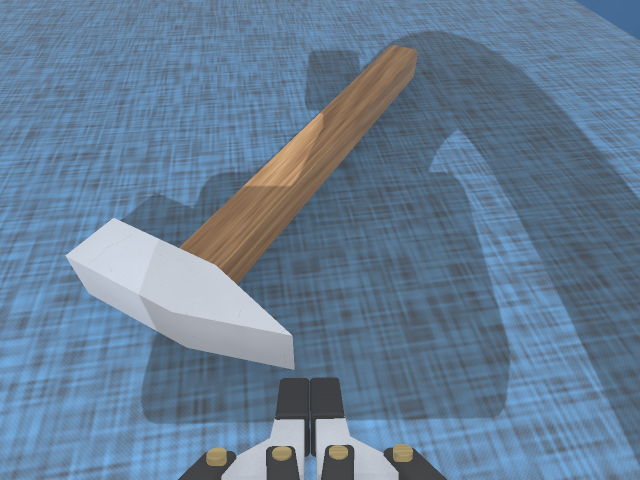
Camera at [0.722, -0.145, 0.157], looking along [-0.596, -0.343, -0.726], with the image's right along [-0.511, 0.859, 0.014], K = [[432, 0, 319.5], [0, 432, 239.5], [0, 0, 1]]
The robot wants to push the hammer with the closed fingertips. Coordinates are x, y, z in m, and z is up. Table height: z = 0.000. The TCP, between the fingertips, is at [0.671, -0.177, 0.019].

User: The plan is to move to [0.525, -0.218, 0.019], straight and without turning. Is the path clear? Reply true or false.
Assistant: true
